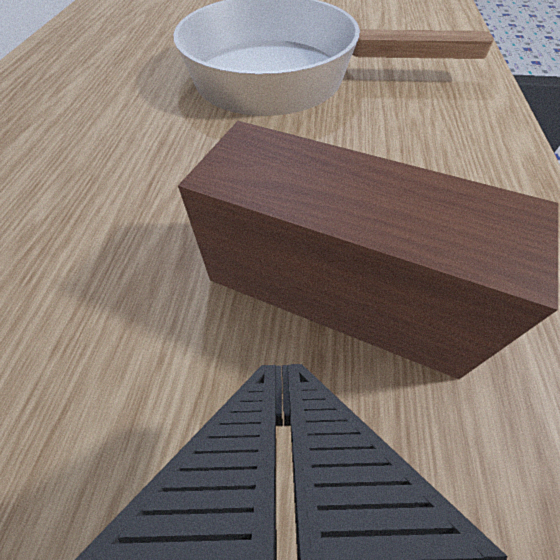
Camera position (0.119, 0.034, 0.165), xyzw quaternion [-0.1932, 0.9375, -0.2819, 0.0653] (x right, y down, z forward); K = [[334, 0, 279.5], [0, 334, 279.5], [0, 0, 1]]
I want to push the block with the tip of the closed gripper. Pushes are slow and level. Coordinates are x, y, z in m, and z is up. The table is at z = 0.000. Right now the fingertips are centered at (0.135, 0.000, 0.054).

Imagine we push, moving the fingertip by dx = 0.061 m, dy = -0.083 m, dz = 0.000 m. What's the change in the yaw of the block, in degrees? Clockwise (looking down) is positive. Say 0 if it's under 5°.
23

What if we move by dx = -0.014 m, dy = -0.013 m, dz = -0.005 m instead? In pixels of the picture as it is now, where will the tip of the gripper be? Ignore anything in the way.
(332, 357)

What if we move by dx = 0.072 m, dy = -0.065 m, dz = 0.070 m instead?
(149, 17)

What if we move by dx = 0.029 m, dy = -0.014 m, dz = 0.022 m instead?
(217, 274)

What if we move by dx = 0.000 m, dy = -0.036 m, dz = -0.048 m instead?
(310, 337)

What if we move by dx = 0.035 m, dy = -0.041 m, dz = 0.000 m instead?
(245, 250)

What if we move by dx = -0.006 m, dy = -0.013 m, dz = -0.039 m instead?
(306, 378)

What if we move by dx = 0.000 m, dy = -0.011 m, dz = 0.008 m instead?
(294, 332)

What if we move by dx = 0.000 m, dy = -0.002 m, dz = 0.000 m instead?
(284, 363)
